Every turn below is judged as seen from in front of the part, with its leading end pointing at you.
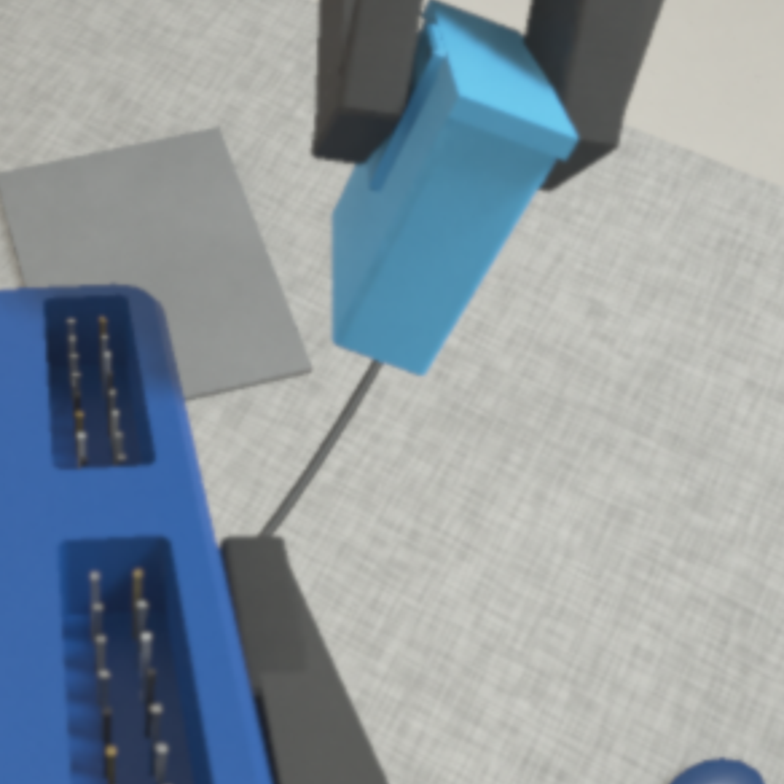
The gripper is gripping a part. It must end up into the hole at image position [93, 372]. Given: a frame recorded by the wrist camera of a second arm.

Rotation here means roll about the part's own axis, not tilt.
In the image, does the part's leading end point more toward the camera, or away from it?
away
